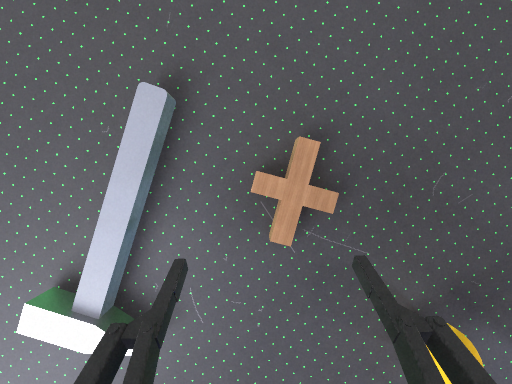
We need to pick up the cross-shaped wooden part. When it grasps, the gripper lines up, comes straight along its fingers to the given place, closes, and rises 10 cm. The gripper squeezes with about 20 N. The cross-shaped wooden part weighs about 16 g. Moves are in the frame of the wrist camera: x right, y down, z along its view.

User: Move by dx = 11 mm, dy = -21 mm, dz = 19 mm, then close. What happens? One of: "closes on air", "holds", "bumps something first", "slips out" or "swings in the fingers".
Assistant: holds

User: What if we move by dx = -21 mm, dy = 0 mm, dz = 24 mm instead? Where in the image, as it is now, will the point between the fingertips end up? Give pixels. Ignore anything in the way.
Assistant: (240, 252)

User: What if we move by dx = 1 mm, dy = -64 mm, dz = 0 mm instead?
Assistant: (271, 164)

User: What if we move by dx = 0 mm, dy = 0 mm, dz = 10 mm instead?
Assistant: (269, 257)
